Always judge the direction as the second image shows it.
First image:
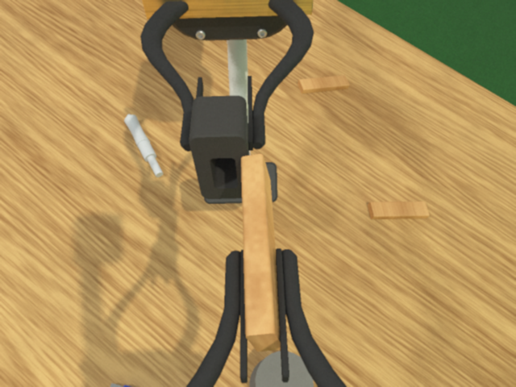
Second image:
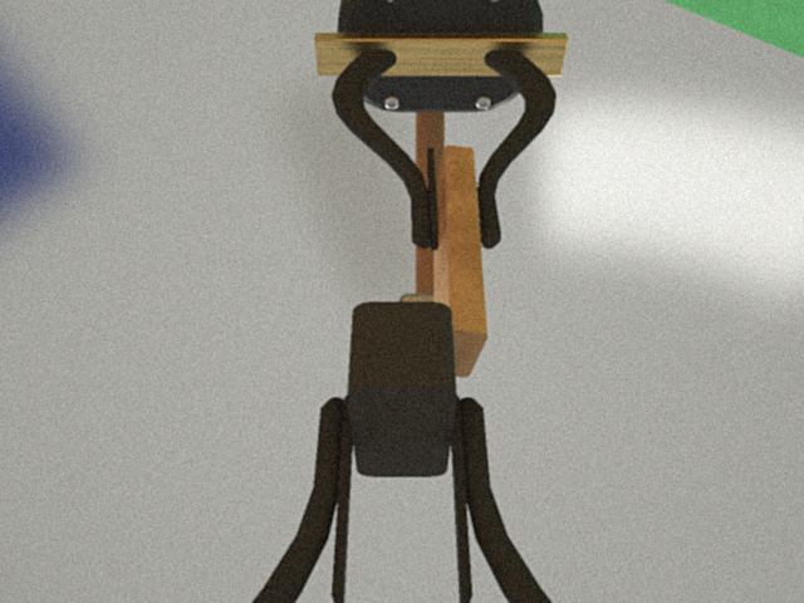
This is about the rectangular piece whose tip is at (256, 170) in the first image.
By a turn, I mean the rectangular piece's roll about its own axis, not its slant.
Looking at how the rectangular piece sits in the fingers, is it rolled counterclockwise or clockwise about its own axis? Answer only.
Clockwise

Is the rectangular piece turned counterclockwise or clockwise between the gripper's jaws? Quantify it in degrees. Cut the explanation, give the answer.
Clockwise, 10 degrees
